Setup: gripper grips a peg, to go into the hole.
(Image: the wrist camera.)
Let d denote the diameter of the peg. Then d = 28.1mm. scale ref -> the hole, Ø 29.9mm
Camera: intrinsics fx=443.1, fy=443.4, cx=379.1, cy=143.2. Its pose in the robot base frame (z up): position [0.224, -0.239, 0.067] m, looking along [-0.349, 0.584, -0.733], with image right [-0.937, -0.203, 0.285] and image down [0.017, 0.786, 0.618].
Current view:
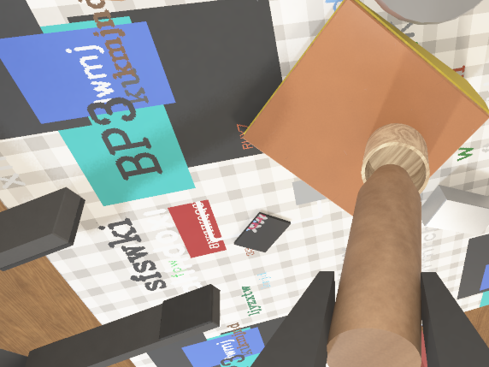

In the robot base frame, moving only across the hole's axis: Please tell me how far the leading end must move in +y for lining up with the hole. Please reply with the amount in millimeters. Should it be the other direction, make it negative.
1
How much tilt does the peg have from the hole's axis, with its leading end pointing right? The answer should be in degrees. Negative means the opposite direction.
1
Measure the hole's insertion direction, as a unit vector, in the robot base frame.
[-0.38, 0.21, -0.90]
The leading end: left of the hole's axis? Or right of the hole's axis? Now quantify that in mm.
Left, 2 mm
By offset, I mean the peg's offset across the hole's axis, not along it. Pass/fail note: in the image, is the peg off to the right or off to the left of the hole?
Off to the left
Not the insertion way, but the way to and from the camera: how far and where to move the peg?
1 mm farther from the camera
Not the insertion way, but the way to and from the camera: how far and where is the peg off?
1 mm too close to the camera
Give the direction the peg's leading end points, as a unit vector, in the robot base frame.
[-0.39, 0.09, -0.92]
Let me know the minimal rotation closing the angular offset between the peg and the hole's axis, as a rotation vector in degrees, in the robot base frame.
[6, 0, -3]
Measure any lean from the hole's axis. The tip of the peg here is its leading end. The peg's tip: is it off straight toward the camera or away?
Toward, by 6°.
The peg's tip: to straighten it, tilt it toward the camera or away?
Away, by 6°.
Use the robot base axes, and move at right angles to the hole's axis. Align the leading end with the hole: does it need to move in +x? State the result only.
No
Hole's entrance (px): (395, 173)
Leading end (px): (391, 179)
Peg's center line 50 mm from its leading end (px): (383, 256)
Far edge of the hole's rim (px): (394, 199)
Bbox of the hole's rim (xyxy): [364, 145, 426, 199]
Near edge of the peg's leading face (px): (391, 164)
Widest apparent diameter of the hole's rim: 61 px
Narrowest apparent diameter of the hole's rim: 54 px
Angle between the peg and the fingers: 16°
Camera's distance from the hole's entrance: 21.6 cm
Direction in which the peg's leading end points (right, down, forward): [0.08, -0.50, 0.86]
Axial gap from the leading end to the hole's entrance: 9 mm
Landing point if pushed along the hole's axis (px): (391, 171)
